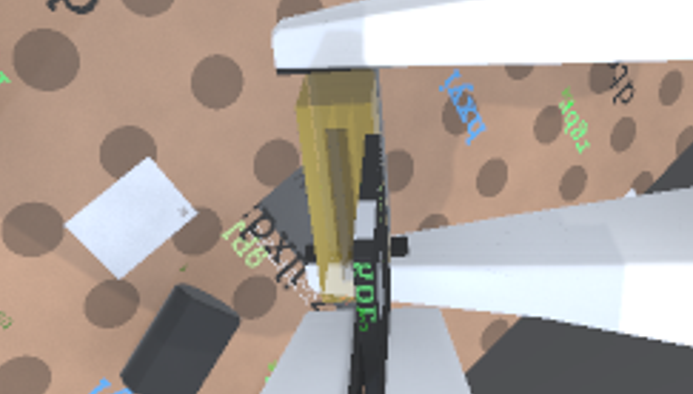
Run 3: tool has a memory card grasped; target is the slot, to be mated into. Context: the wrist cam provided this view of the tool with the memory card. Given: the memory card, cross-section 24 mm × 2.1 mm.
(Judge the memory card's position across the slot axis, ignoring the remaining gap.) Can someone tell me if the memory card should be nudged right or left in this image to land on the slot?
It should be nudged left.
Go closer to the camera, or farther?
Farther.
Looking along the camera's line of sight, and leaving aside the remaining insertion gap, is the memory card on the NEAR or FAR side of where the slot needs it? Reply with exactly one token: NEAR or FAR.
NEAR
